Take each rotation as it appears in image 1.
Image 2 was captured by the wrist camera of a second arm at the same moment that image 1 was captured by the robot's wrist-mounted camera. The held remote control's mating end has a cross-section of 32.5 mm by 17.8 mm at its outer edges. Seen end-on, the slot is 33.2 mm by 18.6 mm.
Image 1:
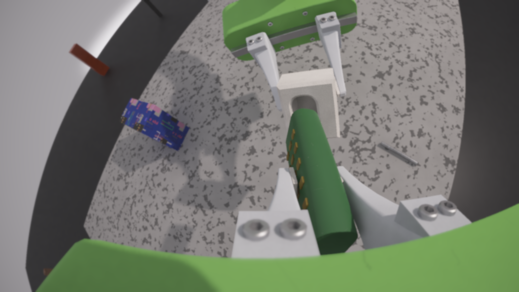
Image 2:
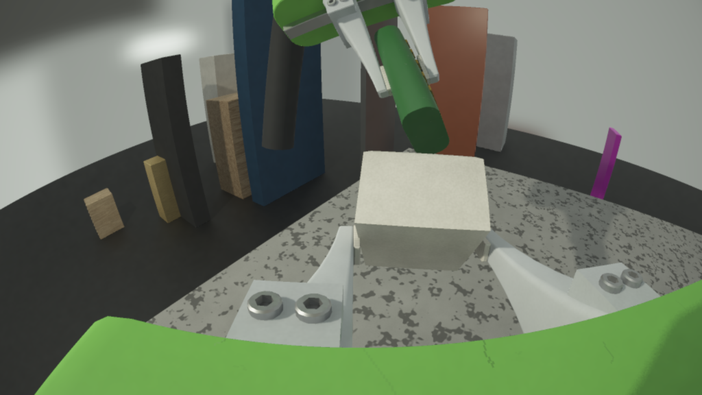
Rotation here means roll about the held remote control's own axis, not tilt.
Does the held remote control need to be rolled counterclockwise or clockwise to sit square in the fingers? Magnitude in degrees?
counterclockwise, 7°
